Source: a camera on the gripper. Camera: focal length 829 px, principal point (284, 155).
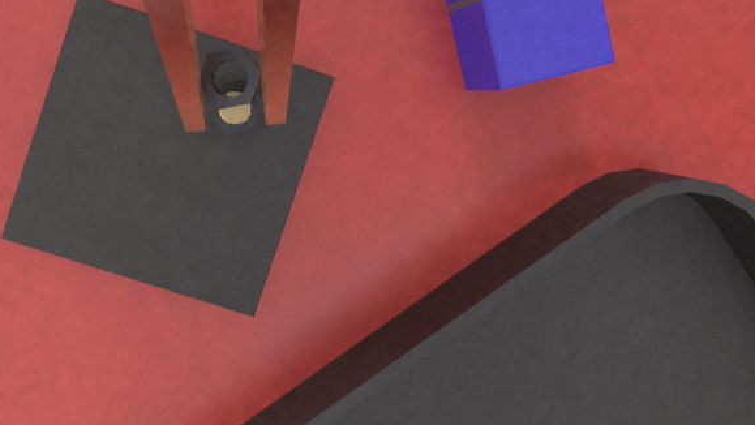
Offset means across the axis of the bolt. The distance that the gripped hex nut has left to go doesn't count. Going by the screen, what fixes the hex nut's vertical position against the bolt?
Bring it lower
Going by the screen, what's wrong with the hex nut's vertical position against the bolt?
It's high
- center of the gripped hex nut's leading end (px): (232, 78)
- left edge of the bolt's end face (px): (218, 107)
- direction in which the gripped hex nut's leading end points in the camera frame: [0.05, -0.09, 1.00]
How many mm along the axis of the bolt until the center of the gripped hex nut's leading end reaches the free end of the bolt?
Unclear from nearly end-on: probably 0 to 4 mm. A look from the side would settle it.
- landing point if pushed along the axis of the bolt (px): (232, 78)
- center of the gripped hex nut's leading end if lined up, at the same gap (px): (235, 107)
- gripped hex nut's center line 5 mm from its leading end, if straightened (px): (232, 78)
